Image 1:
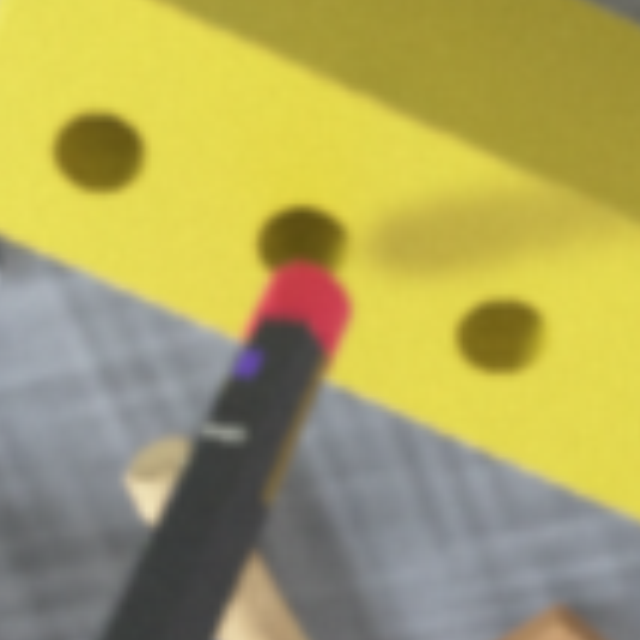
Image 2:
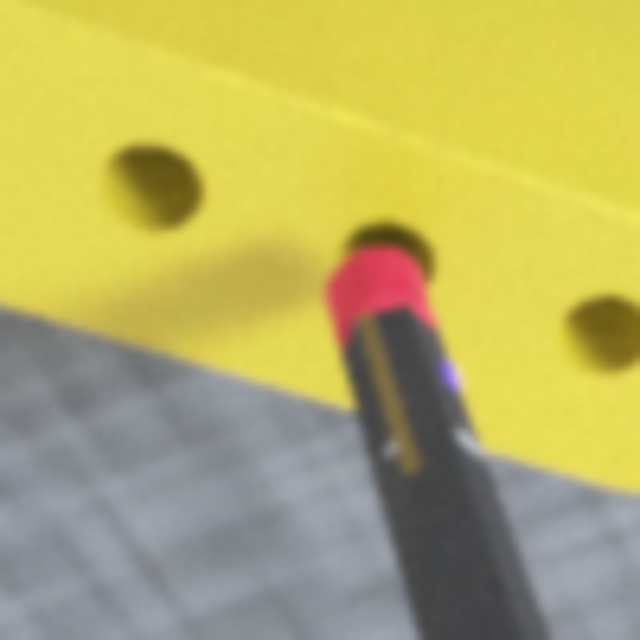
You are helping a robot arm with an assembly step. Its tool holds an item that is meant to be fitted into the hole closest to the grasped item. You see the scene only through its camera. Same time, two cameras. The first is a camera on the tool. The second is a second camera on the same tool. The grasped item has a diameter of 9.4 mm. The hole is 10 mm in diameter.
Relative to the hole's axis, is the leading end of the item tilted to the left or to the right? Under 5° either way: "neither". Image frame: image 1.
Right

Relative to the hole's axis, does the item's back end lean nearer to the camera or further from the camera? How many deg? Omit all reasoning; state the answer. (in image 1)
Nearer, 1°
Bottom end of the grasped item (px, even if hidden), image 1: (310, 297)
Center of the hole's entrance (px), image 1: (303, 246)
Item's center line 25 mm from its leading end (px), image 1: (244, 443)
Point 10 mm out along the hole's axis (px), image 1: (302, 300)
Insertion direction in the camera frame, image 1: [0.14, -0.50, 0.86]
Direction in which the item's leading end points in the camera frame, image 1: [0.37, -0.46, 0.81]
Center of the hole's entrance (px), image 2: (386, 264)
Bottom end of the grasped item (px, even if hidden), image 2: (371, 284)
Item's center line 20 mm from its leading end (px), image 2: (410, 406)
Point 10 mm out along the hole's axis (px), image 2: (380, 321)
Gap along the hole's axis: 6.6 mm
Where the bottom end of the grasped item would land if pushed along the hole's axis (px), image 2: (375, 247)
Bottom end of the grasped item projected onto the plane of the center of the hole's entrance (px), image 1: (310, 262)
